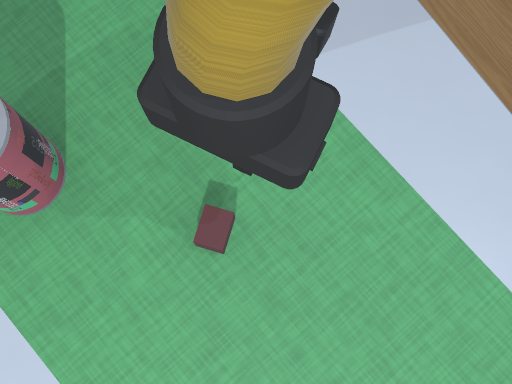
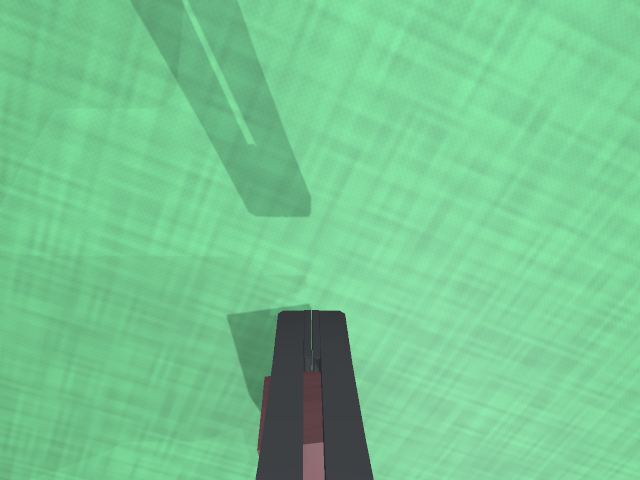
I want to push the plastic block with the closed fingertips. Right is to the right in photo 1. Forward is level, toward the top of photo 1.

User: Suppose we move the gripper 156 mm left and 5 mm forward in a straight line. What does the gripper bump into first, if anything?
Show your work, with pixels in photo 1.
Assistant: Path of the gripper's tip: (243, 170) to (39, 164)
Height above the table: 20 mm to 20 mm
After 127 mm, a finger hits the can at (6, 124).
Answer: The can
